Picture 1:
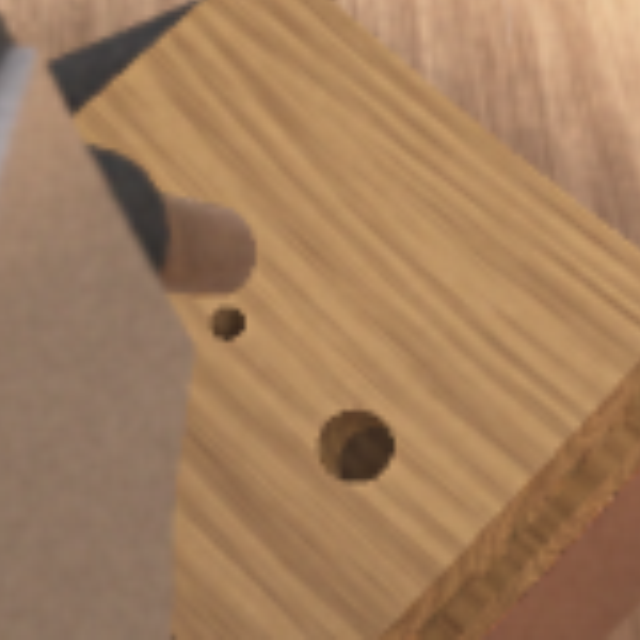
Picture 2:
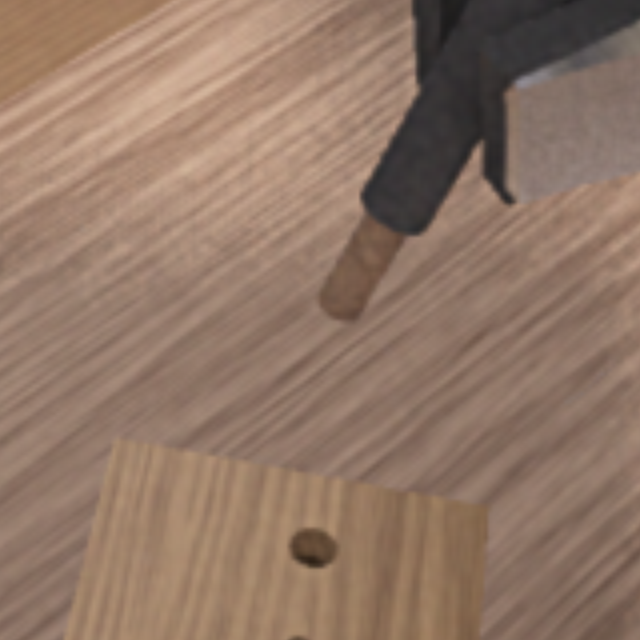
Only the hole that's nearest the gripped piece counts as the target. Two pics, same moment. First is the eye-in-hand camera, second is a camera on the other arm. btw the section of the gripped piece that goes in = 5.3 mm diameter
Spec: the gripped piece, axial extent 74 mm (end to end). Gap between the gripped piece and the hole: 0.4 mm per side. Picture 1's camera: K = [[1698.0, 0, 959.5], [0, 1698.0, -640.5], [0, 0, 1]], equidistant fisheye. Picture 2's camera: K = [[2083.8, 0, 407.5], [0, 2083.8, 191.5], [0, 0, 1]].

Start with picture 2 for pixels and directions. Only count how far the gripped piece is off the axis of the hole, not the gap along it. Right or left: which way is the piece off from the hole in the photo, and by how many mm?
Left, 3.5 mm

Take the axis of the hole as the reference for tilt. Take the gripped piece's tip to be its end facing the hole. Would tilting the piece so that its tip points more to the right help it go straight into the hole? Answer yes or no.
yes

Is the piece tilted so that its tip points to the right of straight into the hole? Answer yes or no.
no

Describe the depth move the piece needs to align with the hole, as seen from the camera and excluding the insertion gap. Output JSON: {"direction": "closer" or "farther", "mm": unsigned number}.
{"direction": "closer", "mm": 2.0}

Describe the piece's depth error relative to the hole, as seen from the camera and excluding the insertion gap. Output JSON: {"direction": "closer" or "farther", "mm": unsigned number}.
{"direction": "farther", "mm": 2.0}

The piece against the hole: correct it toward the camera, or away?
toward the camera

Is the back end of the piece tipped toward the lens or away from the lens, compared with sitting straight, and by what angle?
Away from the lens, 11°

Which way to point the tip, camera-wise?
Away from the camera.
